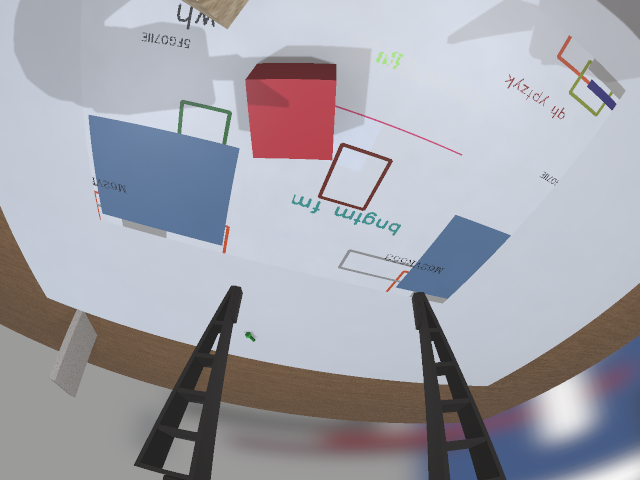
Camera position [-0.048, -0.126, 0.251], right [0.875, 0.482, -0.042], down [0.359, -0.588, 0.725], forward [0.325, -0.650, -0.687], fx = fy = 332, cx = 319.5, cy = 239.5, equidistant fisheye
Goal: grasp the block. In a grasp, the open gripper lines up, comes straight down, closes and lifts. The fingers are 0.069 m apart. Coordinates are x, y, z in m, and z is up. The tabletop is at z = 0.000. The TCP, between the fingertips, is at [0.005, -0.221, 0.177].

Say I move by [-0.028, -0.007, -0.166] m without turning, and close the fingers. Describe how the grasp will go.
It's held firmly, and lifts cleanly.
